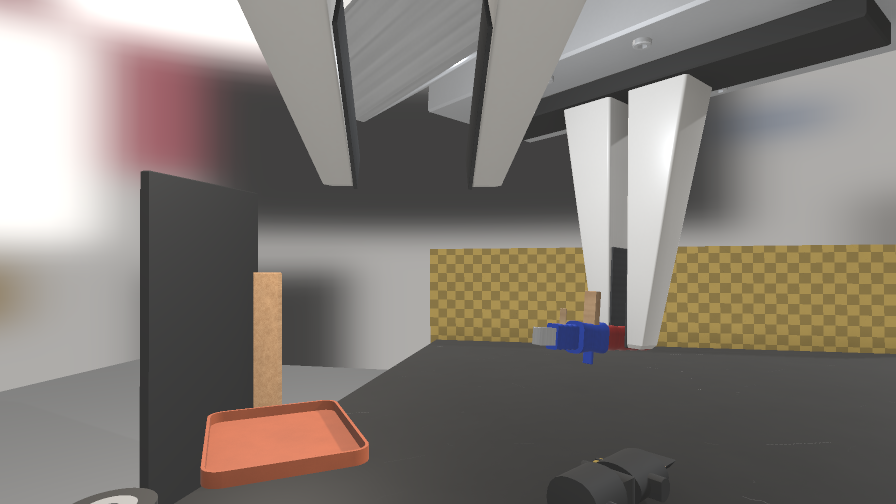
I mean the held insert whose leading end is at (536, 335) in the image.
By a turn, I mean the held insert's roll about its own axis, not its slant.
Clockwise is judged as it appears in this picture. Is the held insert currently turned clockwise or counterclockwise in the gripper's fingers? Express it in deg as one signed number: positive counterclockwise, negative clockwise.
0
